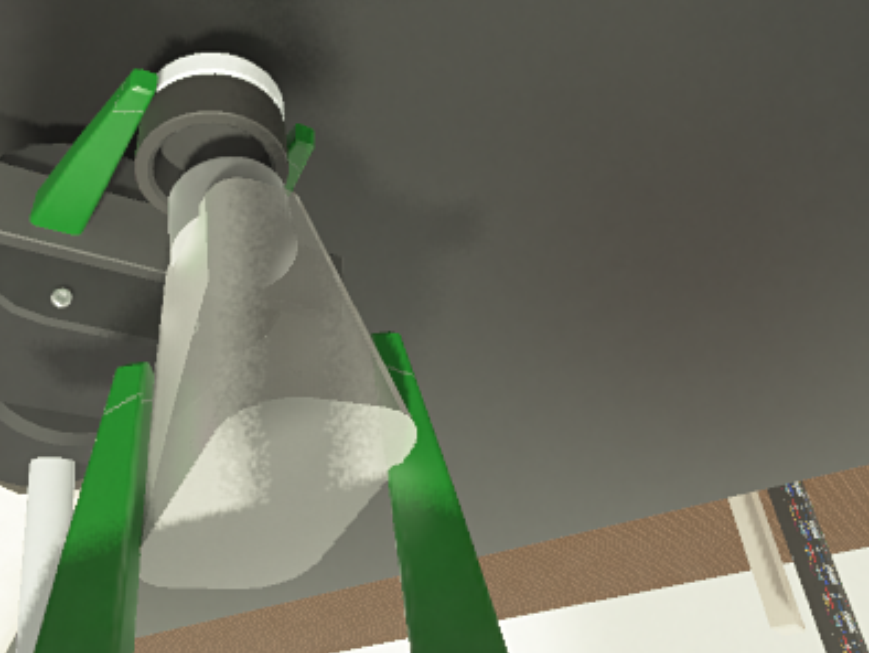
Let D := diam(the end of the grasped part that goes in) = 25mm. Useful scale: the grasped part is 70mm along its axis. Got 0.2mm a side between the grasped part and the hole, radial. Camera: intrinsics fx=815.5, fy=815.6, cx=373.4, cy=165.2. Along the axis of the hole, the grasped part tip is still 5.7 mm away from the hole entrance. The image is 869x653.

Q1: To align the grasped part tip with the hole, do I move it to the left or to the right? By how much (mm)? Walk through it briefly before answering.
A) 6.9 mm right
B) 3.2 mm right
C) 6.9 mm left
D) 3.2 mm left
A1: Tip at (227,200), hole at (212,173)
Gap along the axis ≈ 5.7 mm
Pushed straight in, it lands at (227,182)
Its miss has a component of 15.1 px to the right
Scale that way ≈ 4.68 px/mm
Offset = 15.1 / 4.68 = 3.2 mm
Answer: D

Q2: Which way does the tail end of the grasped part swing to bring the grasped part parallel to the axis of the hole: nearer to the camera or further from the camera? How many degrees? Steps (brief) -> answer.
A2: If it were straight, the grasped part would be seen about 43° from end-on
It's seen about 41° from end-on
Its tail end leans 43 - 41 = 2° nearer to the camera, so its tip points further from the camera
Answer: Further, 2°

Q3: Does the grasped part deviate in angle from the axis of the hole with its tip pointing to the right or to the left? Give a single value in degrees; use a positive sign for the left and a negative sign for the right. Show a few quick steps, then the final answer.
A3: Tip at (227,200)
50 mm back along its center line: (256,393)
If it were straight, that would be at (226,402)
The difference has a component of 29.1 px to the right
At about 6.06 px/mm, that's 29.1 / 6.06 = 4.8 mm
Its tail end leans asin(4.8 / 50) = 6° that way, so its tip points to the left
Answer: +6

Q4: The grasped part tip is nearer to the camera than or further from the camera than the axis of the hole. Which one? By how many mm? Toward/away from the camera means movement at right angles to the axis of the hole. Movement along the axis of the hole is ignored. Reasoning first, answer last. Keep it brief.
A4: Tip at (227,200), hole at (212,173)
Gap along the axis ≈ 5.7 mm
Pushed straight in, it lands at (227,182)
Its miss has a component of 9.4 px further from the camera
Scale that way ≈ 3.47 px/mm
Offset = 9.4 / 3.47 = 2.7 mm
Answer: Further, 2.7 mm
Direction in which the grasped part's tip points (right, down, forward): [-0.23, -0.61, 0.76]
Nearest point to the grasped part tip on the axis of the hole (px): (212,190)
